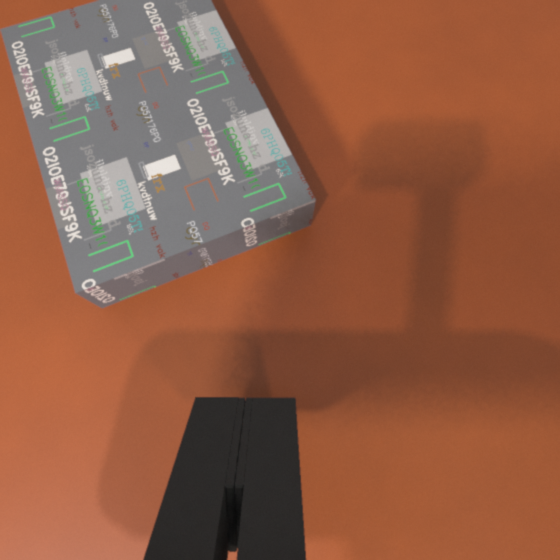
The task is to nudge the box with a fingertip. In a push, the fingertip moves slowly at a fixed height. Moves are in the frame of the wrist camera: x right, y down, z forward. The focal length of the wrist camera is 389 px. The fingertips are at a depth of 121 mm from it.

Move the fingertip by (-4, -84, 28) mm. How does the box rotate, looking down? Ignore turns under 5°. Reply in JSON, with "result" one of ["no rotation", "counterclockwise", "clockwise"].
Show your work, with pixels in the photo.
The push goes from (246, 425) to (242, 178).
In the photo, it goes mostly up.
The center of mass is at (153, 125). Projected to the push's height, it's at (148, 115).
The push's line passes right of the center of mass.
Pushing up, right of the center of mass, turns it counterclockwise.
Answer: {"result": "counterclockwise"}

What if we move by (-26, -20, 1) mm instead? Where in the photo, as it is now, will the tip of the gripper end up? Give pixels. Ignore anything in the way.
(163, 361)
